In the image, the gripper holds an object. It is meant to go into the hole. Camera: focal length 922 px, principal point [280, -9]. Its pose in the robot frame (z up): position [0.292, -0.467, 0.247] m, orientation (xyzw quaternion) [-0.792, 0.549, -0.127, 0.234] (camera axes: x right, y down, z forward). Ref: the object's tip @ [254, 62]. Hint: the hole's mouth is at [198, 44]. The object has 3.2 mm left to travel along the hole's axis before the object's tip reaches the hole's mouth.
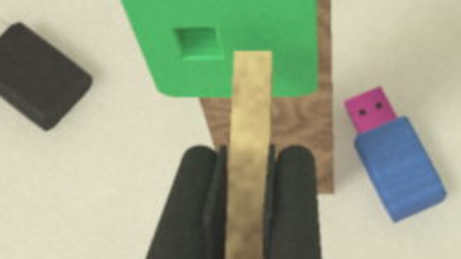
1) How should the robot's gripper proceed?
Swing the object's back end 5° toward the viewer, pivoting on its leading end. Turn it 2° anticlockwise, as seen from its back end. Move the object 0.79 cm to the left and 0.13 cm away from the viewer. Then push it straight in.

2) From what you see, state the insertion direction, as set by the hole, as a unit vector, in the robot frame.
[0.93, 0.36, 0.00]

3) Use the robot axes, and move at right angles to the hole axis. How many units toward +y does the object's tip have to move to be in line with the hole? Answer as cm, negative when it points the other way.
+0.75

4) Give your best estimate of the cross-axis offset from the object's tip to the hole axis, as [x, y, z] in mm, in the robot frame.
[-2.8, 7.5, -0.3]
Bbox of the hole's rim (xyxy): [174, 28, 222, 58]
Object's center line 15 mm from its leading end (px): [250, 168]
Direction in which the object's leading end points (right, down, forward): [0.02, -0.90, 0.44]
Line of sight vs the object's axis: 69°
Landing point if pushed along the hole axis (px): [254, 42]
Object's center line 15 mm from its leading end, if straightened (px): [251, 165]
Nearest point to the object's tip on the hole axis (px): [197, 64]
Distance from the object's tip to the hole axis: 0.80 cm
